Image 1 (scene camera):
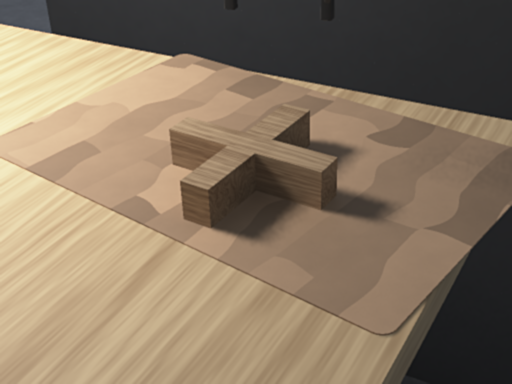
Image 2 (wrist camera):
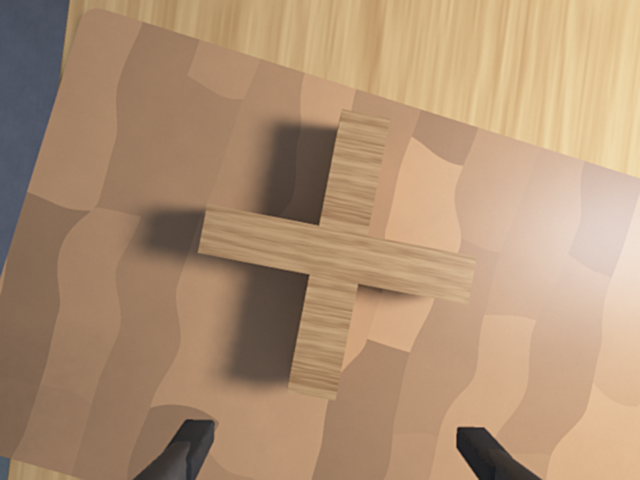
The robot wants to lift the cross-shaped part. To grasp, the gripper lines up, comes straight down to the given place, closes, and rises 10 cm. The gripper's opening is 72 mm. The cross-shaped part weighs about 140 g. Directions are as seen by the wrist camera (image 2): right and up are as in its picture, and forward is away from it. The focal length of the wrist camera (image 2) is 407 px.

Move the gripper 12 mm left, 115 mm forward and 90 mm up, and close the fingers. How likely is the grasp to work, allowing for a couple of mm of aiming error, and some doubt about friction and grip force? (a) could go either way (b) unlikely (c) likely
a

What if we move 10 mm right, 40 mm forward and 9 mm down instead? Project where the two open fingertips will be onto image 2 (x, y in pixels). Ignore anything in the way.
[265, 405] and [446, 410]

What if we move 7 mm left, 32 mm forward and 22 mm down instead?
[218, 450] and [409, 455]
